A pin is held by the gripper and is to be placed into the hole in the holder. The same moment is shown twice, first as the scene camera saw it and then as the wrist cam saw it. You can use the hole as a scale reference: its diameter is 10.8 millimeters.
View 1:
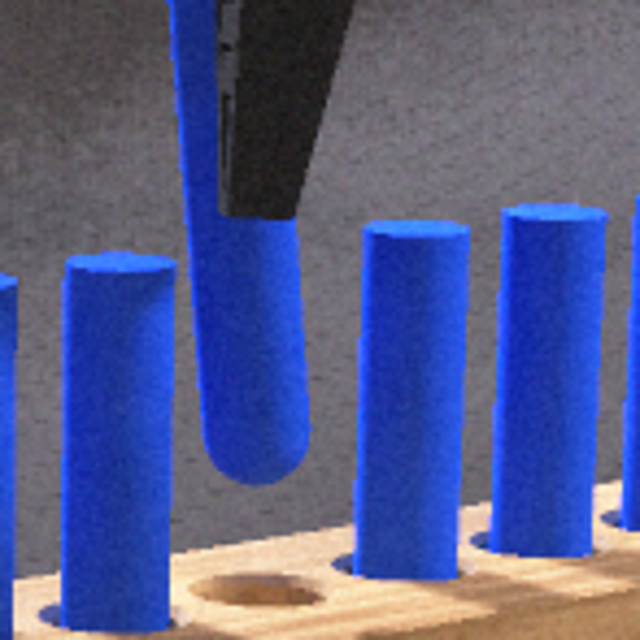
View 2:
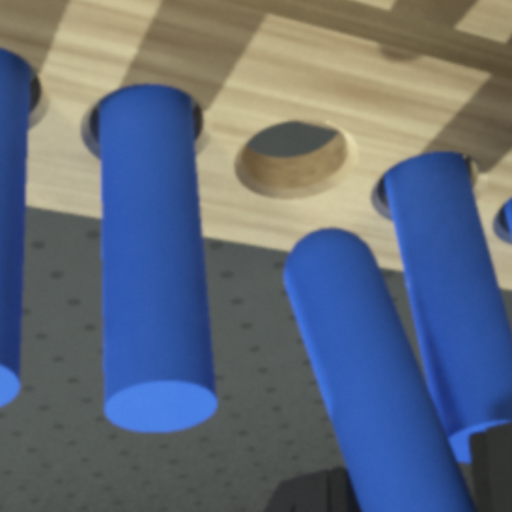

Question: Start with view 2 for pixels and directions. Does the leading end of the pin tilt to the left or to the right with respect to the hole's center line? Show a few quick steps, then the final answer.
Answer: Leading end at (317,237)
20 mm back along its center line: (387,426)
If it were straight, that would be at (348,431)
The difference has a component of 39.4 px to the right
At about 11.94 px/mm, that's 39.4 / 11.94 = 3.3 mm
Its back end leans asin(3.3 / 20) = 9° that way, so its leading end points to the left
Final answer: left
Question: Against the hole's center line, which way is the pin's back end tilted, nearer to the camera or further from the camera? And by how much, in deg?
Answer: further, 2°
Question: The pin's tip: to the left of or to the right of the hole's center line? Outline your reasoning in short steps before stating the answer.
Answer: Leading end at (317,237), hole at (296,161)
Gap along the axis ≈ 9.3 mm
Pushed straight in, it lands at (305,161)
Its miss has a component of 9.1 px to the right
Scale that way ≈ 10.06 px/mm
Offset = 9.1 / 10.06 = 0.9 mm
Final answer: right
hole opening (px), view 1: (263,590)
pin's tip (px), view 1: (260,481)
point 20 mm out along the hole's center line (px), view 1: (269,351)
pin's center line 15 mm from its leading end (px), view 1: (247,307)
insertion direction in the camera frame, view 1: [0.00, 0.96, 0.27]
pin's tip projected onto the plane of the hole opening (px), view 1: (257,592)
